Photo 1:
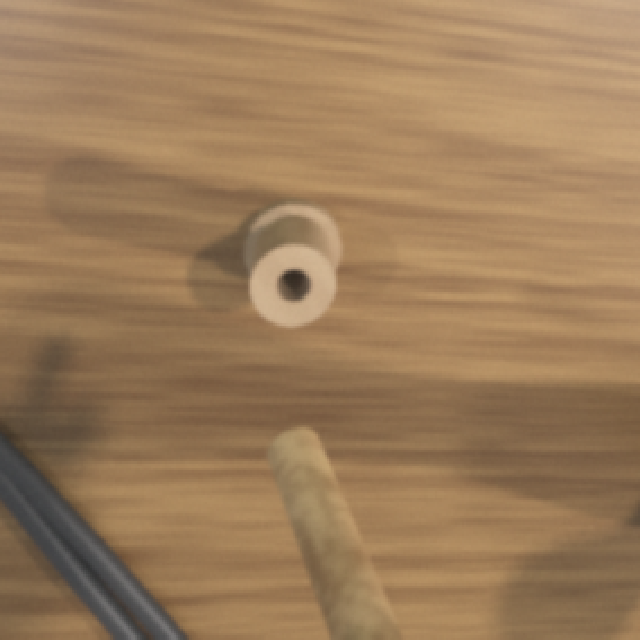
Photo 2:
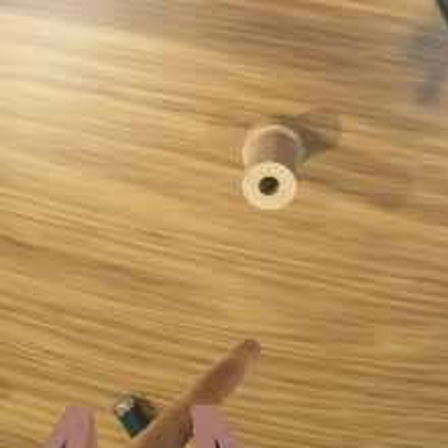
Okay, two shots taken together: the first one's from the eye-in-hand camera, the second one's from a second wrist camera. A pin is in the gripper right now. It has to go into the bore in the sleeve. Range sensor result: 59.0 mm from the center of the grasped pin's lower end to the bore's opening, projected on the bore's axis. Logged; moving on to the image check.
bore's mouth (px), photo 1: (293, 285)
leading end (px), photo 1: (291, 443)
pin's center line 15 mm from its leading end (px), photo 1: (336, 561)
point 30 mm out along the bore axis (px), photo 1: (293, 355)
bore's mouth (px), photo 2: (269, 186)
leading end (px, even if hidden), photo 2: (248, 349)
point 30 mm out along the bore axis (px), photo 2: (261, 250)
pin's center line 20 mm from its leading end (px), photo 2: (203, 398)
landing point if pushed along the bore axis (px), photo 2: (269, 194)
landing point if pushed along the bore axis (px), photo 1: (291, 272)
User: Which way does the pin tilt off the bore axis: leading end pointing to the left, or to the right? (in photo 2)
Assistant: right
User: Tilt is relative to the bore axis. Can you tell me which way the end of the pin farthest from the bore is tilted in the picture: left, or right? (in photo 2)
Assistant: Left
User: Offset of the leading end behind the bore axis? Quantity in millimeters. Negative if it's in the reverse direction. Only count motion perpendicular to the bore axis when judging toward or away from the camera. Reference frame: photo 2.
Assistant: 2.3
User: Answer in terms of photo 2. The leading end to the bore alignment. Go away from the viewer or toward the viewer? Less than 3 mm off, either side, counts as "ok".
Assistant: ok
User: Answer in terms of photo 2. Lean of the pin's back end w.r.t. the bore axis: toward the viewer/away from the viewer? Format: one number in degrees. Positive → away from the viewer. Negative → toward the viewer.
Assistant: -18.0
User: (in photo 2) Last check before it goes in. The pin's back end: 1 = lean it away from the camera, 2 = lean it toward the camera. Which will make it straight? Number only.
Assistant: 1
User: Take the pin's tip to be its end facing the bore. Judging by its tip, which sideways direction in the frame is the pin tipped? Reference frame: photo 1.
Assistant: Left
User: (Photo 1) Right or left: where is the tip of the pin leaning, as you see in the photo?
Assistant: left
